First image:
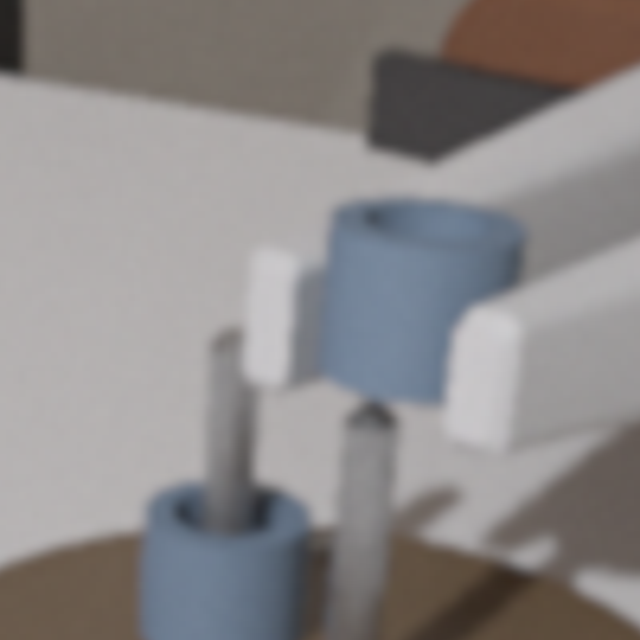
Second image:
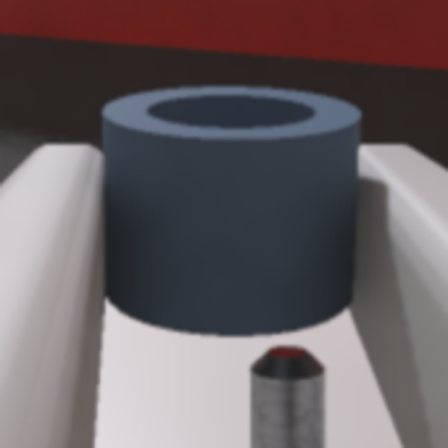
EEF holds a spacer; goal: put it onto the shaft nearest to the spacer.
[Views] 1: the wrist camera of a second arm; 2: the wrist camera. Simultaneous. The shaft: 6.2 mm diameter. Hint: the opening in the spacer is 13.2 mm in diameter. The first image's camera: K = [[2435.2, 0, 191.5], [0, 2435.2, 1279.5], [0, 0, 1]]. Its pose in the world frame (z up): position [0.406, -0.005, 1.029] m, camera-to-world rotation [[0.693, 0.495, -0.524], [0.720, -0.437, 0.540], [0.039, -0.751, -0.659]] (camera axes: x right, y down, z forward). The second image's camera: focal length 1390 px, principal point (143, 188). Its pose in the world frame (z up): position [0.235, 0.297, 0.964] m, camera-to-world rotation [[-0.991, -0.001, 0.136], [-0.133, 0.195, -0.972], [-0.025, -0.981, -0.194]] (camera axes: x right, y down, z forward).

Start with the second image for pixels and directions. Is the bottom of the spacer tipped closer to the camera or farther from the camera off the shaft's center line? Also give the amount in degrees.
farther, 3 degrees
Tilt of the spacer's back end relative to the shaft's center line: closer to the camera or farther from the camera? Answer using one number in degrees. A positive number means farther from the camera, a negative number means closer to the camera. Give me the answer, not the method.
-3
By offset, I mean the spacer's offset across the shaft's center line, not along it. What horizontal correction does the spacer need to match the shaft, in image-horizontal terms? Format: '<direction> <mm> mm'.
right 4.7 mm
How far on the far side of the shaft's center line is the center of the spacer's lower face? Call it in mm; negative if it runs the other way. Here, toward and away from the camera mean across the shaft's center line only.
0.1
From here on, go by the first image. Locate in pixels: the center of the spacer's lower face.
(411, 375)
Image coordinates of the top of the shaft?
(373, 406)
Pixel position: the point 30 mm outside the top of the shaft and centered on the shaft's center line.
(400, 104)
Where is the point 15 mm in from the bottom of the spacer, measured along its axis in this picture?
(428, 222)
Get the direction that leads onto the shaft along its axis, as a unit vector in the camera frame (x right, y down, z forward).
[-0.04, 0.75, 0.66]
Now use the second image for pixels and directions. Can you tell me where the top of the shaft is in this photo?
(287, 351)
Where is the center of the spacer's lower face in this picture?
(228, 294)
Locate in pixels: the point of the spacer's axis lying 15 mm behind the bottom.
(231, 111)
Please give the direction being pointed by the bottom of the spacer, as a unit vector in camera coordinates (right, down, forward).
[0.00, 0.97, 0.25]
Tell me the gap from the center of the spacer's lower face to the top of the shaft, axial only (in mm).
4.7 mm
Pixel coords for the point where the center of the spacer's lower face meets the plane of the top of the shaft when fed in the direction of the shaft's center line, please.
(228, 350)
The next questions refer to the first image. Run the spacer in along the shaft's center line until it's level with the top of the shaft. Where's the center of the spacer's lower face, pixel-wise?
(407, 420)
